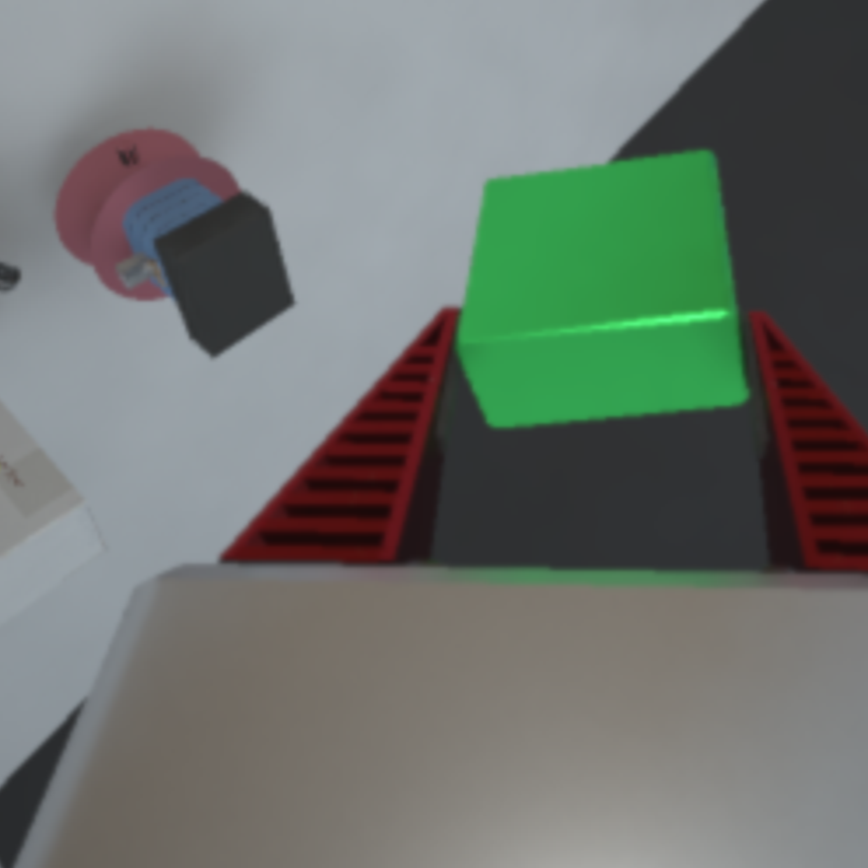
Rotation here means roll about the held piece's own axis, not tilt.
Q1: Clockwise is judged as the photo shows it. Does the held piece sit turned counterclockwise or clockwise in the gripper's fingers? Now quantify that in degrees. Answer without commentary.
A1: Counterclockwise, 11°
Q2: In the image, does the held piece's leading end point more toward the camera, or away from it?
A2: Away
